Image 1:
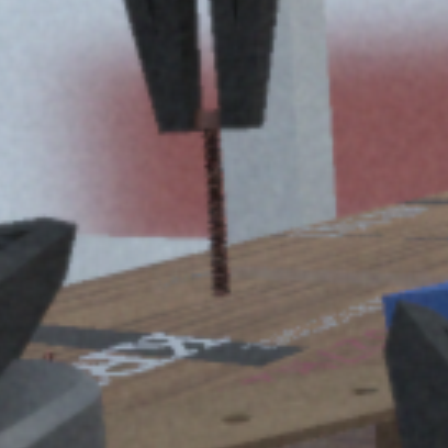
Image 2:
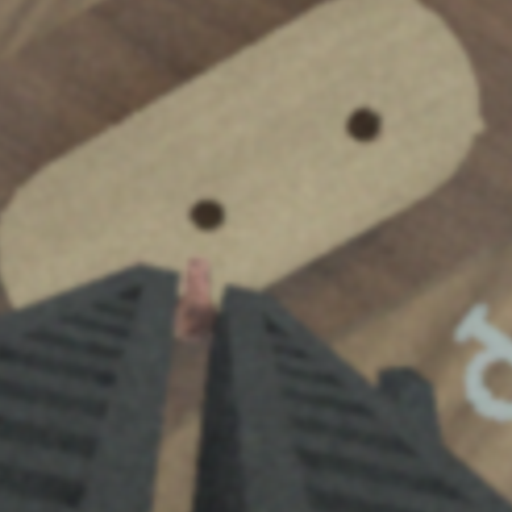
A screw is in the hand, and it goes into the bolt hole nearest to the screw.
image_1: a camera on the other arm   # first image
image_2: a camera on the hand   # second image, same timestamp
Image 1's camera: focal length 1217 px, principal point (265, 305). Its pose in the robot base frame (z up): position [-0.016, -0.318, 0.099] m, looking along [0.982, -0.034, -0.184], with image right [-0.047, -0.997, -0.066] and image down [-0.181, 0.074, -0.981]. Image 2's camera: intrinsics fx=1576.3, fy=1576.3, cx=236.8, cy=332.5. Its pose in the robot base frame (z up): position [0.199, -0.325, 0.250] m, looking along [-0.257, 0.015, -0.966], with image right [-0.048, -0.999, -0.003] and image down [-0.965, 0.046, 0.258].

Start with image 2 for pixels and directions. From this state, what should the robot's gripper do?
Move the screw 0.7 mm right and 2.5 mm up in the image. Then slide it straight in.
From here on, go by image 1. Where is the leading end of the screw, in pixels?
(221, 295)
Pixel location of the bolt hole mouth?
(235, 418)
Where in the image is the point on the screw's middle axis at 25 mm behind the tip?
(210, 122)
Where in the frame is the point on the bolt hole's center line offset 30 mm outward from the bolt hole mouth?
(221, 221)
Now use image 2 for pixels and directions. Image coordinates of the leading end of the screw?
(198, 267)
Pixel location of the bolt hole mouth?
(207, 216)
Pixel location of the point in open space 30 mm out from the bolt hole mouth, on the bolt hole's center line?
(201, 266)
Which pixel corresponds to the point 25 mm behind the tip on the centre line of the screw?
(194, 315)
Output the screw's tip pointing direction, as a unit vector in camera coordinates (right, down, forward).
[-0.01, -0.24, 0.97]
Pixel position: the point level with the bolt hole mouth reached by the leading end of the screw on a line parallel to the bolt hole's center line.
(202, 235)
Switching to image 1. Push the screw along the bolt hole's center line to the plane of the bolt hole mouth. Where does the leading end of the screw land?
(231, 423)
